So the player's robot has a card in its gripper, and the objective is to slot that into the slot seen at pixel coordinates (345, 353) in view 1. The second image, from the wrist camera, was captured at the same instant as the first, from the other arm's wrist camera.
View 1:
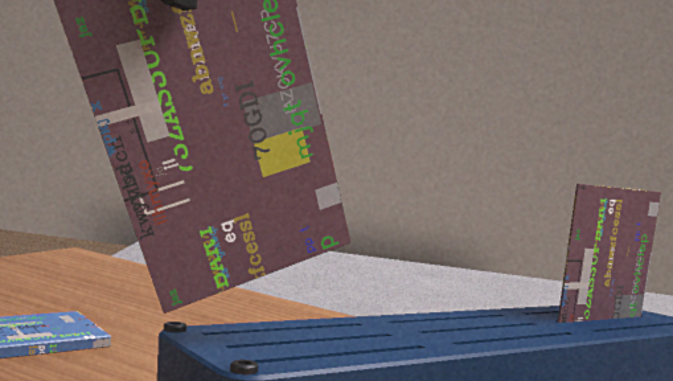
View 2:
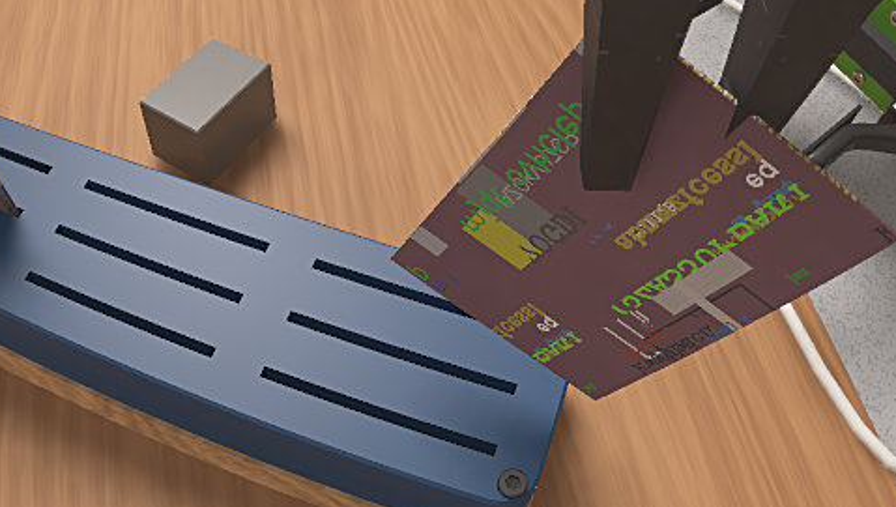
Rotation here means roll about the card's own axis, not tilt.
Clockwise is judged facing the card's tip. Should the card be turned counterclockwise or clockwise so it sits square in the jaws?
Clockwise
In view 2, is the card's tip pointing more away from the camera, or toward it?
Away
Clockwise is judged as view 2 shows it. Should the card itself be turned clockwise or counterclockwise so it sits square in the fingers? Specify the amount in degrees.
31 deg counterclockwise
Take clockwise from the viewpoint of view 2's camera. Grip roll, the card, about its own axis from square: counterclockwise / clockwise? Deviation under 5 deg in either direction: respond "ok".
Clockwise
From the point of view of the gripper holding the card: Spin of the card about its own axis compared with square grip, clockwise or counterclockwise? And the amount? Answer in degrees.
31 deg clockwise
